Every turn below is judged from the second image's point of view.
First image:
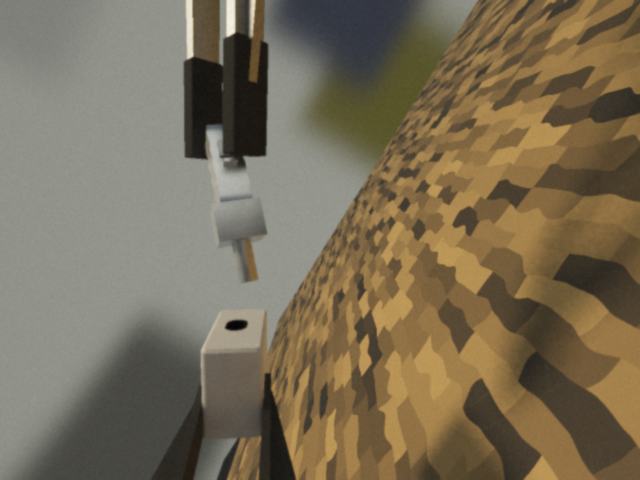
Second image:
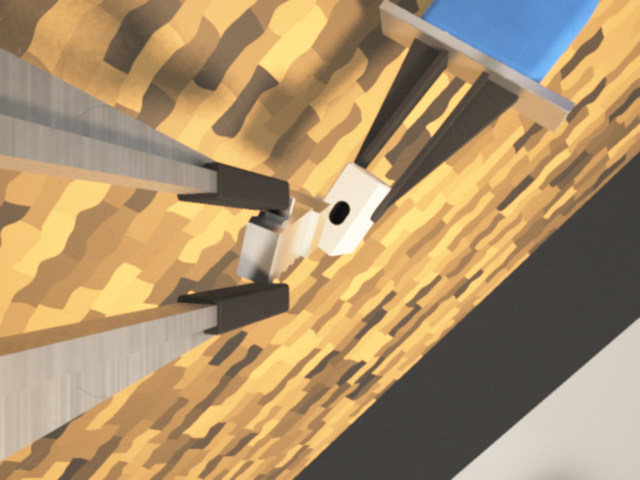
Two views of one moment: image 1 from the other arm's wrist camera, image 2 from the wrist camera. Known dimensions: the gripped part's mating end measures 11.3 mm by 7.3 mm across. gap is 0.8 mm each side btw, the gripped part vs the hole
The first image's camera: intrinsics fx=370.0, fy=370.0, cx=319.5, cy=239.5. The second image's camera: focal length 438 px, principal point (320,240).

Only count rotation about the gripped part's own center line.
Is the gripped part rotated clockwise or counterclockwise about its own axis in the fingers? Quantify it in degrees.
clockwise, 22.4°
